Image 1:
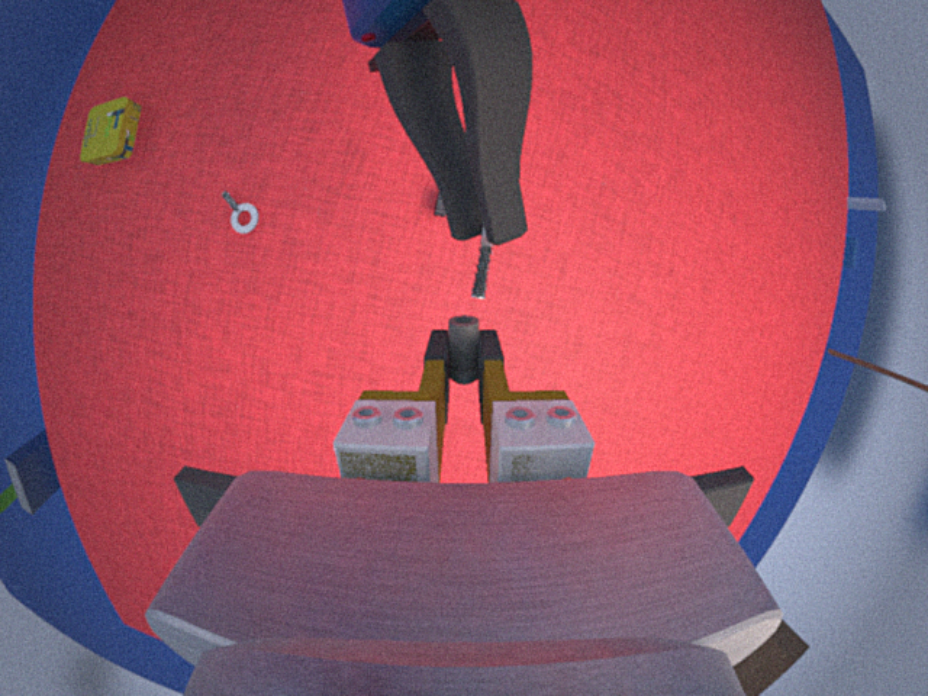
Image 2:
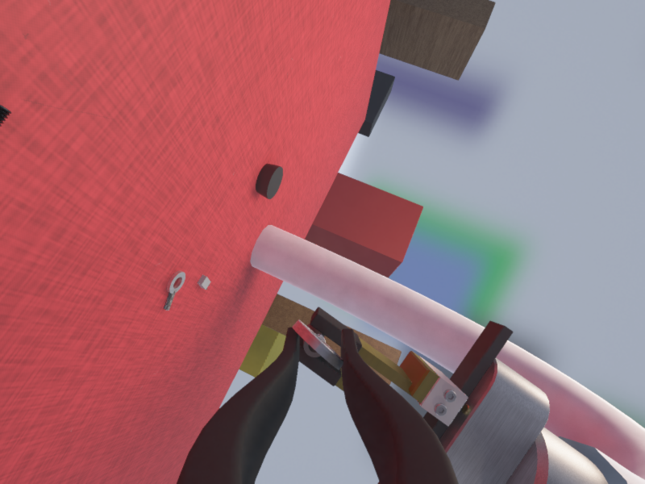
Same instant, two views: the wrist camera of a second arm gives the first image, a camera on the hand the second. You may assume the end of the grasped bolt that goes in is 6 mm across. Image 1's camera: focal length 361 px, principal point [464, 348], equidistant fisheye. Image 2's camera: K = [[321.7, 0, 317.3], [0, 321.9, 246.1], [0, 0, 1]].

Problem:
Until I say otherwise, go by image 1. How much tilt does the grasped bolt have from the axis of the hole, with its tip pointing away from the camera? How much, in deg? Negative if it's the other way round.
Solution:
-11
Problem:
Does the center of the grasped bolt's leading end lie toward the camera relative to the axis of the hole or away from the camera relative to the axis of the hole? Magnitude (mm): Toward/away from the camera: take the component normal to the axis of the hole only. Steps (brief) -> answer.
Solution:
Image 1: tip at [477, 297], hole at [463, 320]
Image 2: tip at [318, 340], hole at [315, 346]
Let g be the gap along the axis, d the offset away from image 1's camera, and s the offset to the right in image 1
s ≈ 5.0 mm
In image 1 it looks 8.0 mm out along the axis: 0.93 g + 0.36 d - 0.01 s = 8.0
In image 2 it looks -2.2 mm out along the axis: 0.31 g - 0.65 d - 0.7 s = -2.2
Solving: g = 8.0 mm, d = 1.8 mm
Answer: Away, 1.8 mm
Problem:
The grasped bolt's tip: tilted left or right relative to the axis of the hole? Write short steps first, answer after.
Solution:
Tip at [477, 297]
10 mm back along its center line: [482, 269]
If it were straight, that would be at [477, 270]
The difference has a component of 5.0 px right
At about 2.87 px/mm, that's 5.0 / 2.87 = 1.7 mm
Its back end leans asin(1.7 / 10) = 10° that way, so its tip points left
Answer: Left
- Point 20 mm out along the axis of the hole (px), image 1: [463, 265]
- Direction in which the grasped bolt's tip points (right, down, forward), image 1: [-0.17, 0.95, 0.25]
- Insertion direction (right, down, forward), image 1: [0.01, 0.90, 0.43]
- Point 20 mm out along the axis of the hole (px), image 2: [316, 361]
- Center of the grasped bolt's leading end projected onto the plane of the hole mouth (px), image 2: [317, 335]
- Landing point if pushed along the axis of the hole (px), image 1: [477, 318]
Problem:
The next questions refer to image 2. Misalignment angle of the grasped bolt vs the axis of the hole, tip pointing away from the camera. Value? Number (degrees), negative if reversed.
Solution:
15
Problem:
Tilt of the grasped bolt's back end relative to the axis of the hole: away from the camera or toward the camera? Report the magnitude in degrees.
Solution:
Toward, 15 deg
